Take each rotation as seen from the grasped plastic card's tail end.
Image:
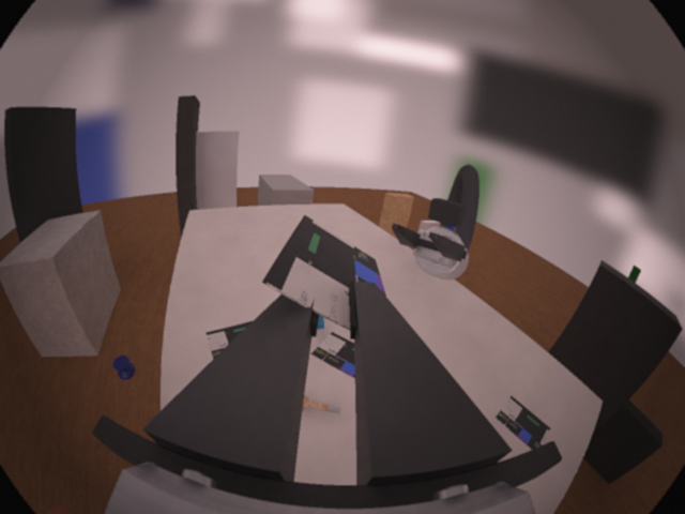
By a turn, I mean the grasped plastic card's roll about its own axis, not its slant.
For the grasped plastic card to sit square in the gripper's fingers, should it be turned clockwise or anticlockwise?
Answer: Anticlockwise
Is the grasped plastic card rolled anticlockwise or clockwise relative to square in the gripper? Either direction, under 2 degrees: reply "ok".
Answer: Clockwise
